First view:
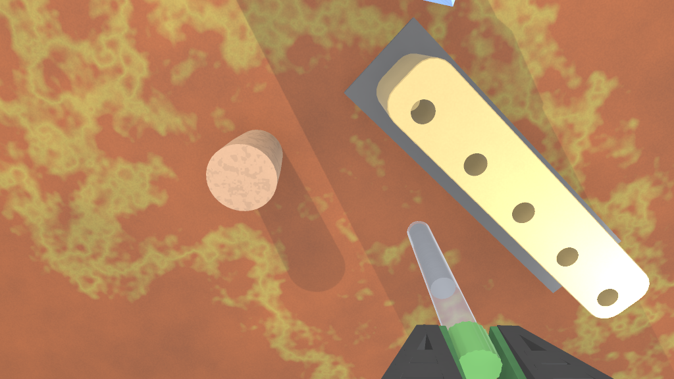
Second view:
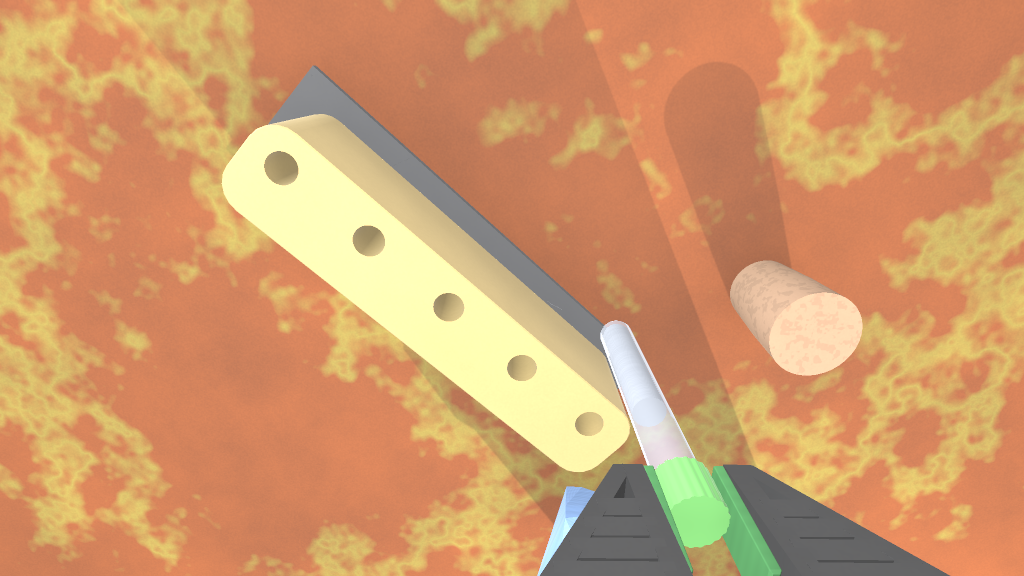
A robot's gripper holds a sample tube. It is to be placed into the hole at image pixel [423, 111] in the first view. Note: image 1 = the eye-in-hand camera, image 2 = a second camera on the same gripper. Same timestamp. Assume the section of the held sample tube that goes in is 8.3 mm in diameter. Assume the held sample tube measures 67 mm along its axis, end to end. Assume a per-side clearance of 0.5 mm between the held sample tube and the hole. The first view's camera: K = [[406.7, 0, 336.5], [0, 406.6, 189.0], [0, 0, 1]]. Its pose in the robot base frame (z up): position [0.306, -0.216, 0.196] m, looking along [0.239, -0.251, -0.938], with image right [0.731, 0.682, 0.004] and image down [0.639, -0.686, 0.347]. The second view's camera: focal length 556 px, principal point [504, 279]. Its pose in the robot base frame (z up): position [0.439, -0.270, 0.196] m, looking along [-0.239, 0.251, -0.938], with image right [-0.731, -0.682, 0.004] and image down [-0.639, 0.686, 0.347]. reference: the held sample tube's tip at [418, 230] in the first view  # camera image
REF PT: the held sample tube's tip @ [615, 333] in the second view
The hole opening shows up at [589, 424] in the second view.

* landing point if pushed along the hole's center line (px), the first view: [410, 212]
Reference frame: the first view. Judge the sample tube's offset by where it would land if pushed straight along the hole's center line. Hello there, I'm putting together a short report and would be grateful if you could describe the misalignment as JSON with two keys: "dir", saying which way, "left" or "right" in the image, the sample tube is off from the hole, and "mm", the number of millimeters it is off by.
{"dir": "left", "mm": 2.3}
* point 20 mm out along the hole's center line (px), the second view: [599, 465]
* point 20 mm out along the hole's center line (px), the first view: [435, 122]
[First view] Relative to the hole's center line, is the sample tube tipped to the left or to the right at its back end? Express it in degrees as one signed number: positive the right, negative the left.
0
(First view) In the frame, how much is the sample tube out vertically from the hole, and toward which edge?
40.2 mm, toward the bottom edge
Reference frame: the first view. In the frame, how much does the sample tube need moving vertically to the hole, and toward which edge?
40.2 mm, toward the top edge
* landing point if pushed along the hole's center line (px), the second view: [604, 308]
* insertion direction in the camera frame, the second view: [0.00, -0.35, 0.94]
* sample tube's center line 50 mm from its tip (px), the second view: [667, 453]
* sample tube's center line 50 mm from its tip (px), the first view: [456, 318]
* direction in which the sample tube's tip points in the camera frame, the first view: [0.00, -0.35, 0.94]
